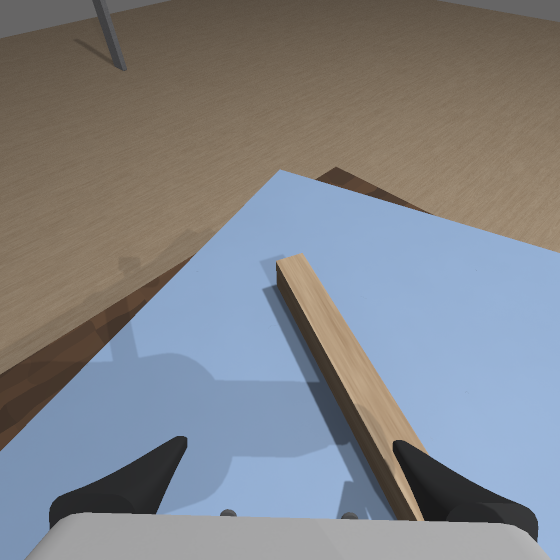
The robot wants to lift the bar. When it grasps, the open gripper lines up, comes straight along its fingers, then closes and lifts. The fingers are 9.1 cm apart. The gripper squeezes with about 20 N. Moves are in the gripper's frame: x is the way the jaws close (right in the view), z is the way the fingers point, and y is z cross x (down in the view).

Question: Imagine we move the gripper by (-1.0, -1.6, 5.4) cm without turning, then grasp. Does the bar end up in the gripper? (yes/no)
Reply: no

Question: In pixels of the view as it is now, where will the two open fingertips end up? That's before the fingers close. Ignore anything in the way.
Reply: (196, 367) and (349, 369)

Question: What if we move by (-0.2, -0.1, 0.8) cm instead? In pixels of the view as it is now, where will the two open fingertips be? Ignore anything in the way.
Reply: (188, 430) and (382, 433)

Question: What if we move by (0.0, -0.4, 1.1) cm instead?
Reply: (193, 423) and (386, 426)

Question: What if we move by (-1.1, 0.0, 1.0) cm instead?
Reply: (170, 430) and (362, 434)

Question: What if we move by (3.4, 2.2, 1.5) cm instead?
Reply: (266, 469) and (454, 473)

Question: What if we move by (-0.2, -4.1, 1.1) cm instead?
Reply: (188, 346) and (383, 348)
